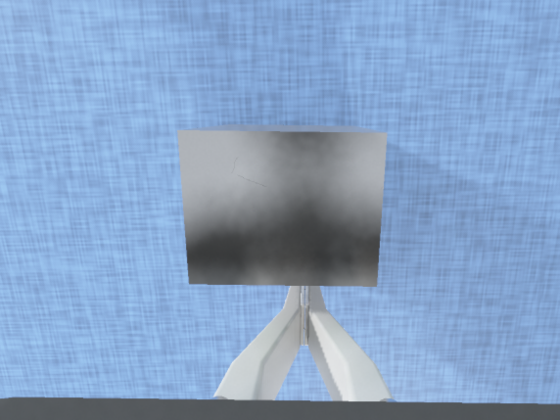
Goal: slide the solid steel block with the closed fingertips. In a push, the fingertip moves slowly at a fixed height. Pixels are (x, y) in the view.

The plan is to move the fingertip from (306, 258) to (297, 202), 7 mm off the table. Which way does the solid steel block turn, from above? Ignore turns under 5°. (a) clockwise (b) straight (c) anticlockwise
b
